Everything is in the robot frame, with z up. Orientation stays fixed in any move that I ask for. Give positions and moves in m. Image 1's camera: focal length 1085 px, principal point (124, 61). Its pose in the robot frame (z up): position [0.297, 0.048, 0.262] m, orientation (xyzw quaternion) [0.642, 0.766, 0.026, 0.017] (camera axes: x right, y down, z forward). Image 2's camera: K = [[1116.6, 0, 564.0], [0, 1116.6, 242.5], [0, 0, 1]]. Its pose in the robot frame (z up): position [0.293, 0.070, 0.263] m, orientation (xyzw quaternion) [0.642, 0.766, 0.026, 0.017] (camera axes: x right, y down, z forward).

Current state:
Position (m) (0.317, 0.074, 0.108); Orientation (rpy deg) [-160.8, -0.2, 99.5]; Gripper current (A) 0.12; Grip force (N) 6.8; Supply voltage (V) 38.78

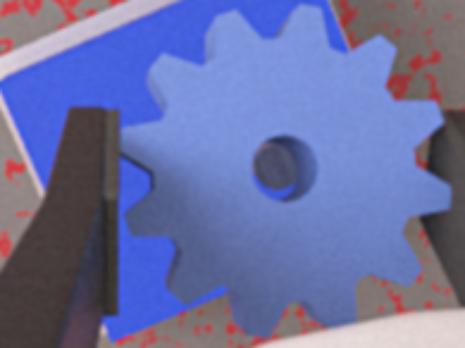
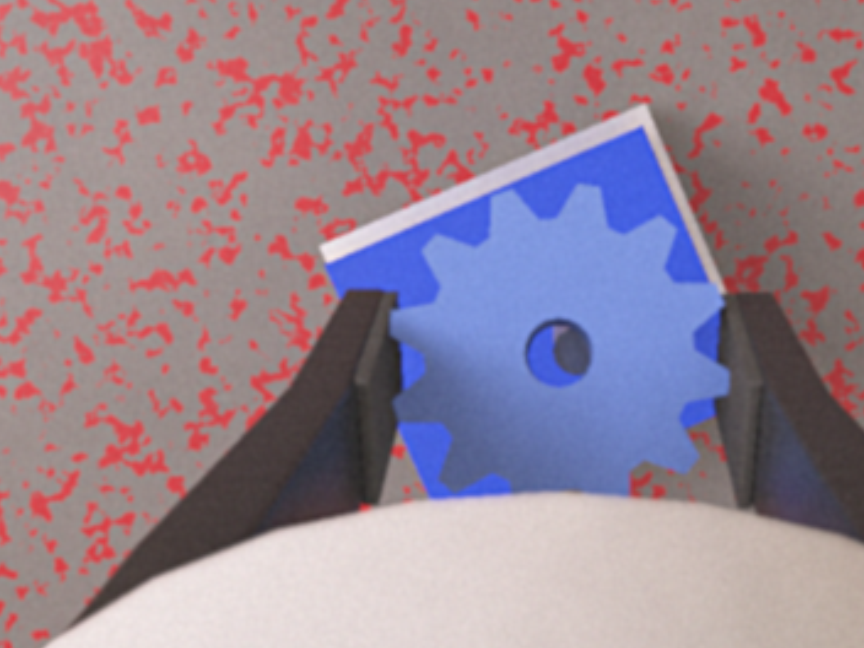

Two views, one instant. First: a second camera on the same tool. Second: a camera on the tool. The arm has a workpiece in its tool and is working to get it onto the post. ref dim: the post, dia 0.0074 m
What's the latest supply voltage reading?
38.78 V
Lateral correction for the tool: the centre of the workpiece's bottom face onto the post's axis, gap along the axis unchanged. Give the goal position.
(0.317, 0.077, 0.108)
